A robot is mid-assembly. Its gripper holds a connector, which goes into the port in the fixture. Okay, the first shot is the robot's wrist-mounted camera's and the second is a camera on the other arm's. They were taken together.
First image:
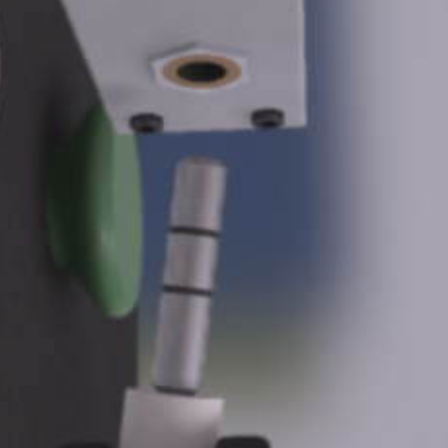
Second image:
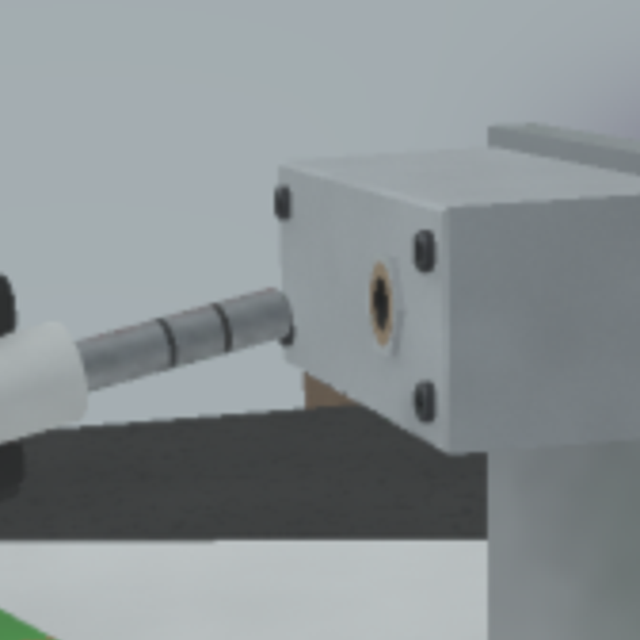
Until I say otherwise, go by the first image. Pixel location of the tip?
x=203, y=159

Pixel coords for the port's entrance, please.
x=201, y=72

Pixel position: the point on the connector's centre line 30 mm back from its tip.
x=175, y=393

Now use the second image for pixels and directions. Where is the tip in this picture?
x=284, y=310

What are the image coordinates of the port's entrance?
x=381, y=304

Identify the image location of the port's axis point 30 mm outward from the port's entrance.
x=146, y=320

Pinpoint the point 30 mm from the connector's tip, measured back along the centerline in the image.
x=66, y=371

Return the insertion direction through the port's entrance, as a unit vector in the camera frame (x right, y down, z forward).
[0.98, -0.10, 0.15]

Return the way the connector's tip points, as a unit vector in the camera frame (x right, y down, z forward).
[0.90, -0.30, 0.30]

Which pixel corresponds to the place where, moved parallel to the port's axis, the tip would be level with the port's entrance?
x=381, y=303

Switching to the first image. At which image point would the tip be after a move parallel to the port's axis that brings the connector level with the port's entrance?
x=201, y=71

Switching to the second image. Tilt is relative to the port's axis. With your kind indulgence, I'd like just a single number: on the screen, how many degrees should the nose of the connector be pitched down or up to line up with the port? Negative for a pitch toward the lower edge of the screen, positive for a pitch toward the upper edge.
-10°

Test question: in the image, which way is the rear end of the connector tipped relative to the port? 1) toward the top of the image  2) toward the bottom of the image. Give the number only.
2

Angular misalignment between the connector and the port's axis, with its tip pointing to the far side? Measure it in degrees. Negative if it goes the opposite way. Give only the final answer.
12

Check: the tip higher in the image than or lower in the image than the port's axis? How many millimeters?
0.0 mm
